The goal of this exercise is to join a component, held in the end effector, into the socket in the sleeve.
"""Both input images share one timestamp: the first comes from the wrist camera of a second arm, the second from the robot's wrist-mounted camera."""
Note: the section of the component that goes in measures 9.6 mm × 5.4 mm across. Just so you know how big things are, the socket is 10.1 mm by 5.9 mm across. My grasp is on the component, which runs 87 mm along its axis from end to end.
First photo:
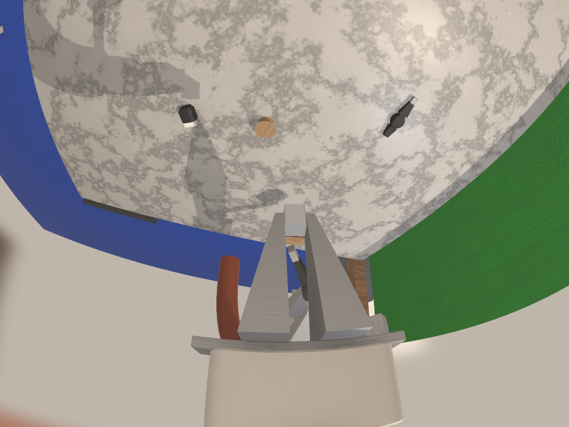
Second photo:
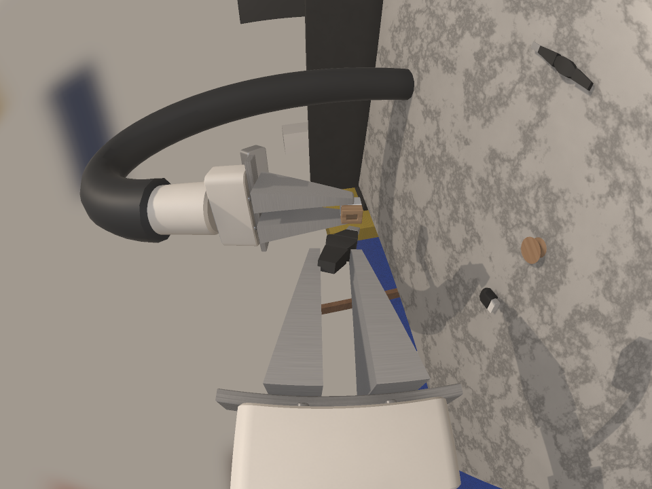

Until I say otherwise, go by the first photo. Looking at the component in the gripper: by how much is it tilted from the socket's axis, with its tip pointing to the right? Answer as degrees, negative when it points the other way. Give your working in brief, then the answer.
Tip at (291, 248)
30 mm back along its center line: (302, 273)
If it were straight, that would be at (288, 267)
The difference has a component of 13.9 px to the right
At about 1.09 px/mm, that's 13.9 / 1.09 = 12.8 mm
Its tail end leans asin(12.8 / 30) = 25° that way, so its tip points to the left
Answer: -25

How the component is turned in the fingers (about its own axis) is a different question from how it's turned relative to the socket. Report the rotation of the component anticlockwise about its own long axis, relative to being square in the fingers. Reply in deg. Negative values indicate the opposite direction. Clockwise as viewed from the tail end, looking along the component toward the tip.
-4

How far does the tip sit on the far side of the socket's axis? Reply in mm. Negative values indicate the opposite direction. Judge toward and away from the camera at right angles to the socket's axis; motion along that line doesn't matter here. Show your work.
The first photo: tip at (291, 248), socket at (292, 234)
The second photo: tip at (354, 229), socket at (352, 217)
Let g be the gap along the axis, d the offset away from the first photo's camera, and s the offset to the right in the first photo
s ≈ 0.0 mm
In the first photo it looks 11.3 mm out along the axis: 0.64 g - 0.77 d = 11.3
In the second photo it looks 0.1 mm across the axis (right is positive): 1.0 d + 0.07 s = 0.1
Solving: g = 17.8 mm, d = 0.1 mm
Answer: 0.1

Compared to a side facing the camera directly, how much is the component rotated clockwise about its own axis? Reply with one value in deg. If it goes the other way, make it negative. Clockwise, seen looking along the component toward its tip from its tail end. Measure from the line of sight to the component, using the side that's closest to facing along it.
-11

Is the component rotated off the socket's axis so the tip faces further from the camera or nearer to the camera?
Further

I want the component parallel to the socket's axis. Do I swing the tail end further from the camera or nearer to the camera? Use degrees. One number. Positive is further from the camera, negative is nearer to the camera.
15
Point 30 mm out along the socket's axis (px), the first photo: (290, 256)
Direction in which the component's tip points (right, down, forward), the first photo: [-0.35, -0.83, -0.43]
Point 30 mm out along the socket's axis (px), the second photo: (355, 238)
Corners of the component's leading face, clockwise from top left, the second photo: (349, 225), (359, 227), (358, 233), (348, 231)
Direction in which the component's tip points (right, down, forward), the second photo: [0.28, -0.29, 0.92]
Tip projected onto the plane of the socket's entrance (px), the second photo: (352, 217)
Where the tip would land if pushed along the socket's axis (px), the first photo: (292, 234)
